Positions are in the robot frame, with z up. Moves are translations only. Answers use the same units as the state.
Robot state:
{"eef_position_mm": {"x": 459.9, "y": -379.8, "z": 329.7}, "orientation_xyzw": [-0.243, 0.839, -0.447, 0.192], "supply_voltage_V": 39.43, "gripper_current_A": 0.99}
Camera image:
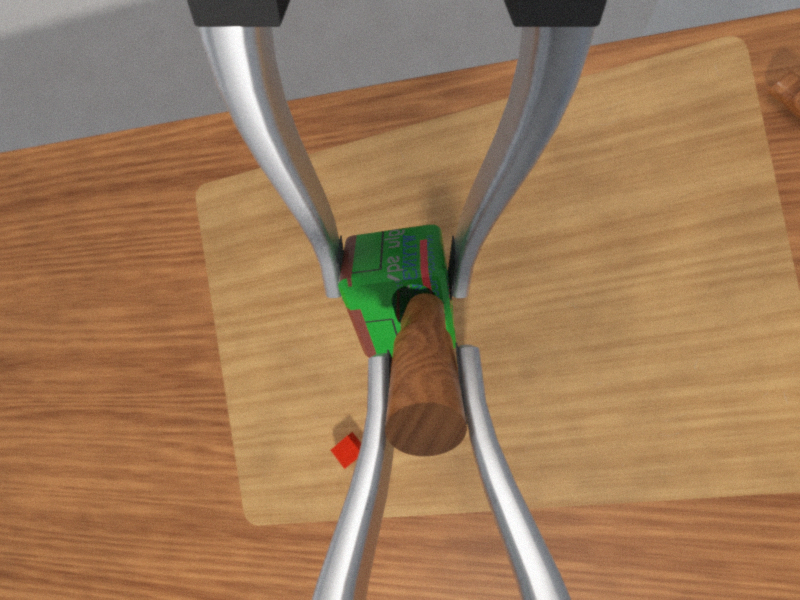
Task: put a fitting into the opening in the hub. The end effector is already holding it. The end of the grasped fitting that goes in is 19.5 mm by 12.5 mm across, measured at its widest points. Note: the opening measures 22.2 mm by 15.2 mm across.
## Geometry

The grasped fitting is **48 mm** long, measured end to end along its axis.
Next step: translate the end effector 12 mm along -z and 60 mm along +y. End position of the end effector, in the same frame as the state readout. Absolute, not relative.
{"x": 459.9, "y": -319.8, "z": 317.7}
